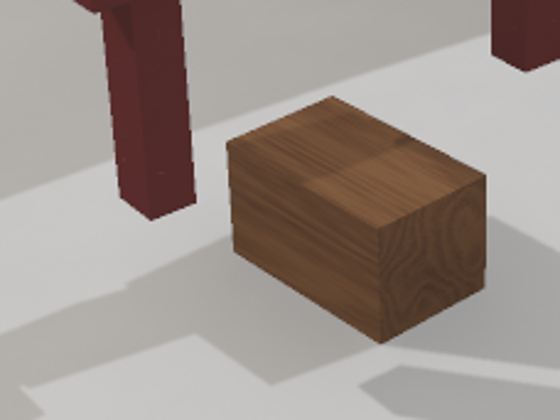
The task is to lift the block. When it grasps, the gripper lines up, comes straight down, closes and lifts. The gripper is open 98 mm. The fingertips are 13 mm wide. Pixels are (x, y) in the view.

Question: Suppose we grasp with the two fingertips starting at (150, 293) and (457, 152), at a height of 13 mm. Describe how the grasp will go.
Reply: It's held firmly, and lifts cleanly.
